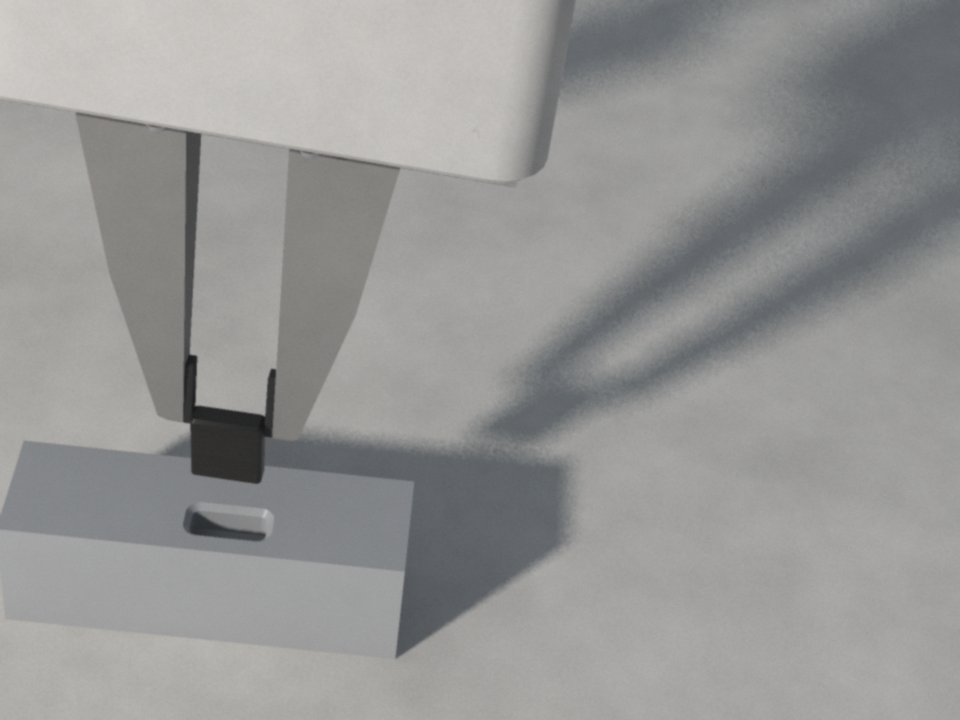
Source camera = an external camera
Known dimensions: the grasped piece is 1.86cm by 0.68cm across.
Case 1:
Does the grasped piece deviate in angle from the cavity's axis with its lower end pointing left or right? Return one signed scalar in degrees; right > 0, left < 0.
1
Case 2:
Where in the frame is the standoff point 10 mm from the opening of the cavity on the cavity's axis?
(229, 496)
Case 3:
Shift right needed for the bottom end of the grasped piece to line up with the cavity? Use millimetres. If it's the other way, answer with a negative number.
0.4
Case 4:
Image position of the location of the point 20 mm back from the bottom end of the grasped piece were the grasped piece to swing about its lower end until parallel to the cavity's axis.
(228, 418)
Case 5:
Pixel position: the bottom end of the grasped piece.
(228, 472)
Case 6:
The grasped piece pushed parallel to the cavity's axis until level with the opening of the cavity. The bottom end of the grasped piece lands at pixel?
(227, 527)
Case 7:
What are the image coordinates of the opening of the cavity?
(228, 521)
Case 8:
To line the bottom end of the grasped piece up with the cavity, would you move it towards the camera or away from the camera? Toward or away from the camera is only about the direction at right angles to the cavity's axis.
away
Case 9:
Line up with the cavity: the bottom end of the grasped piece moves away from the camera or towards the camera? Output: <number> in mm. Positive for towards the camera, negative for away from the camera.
-2.0
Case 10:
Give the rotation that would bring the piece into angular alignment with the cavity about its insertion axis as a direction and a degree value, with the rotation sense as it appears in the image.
anticlockwise 4 deg
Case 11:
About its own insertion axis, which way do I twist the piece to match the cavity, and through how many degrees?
Counterclockwise, through 4 degrees.
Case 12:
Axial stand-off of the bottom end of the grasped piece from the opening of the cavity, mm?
21.4 mm
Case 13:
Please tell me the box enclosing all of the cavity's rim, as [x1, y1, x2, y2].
[188, 505, 269, 537]
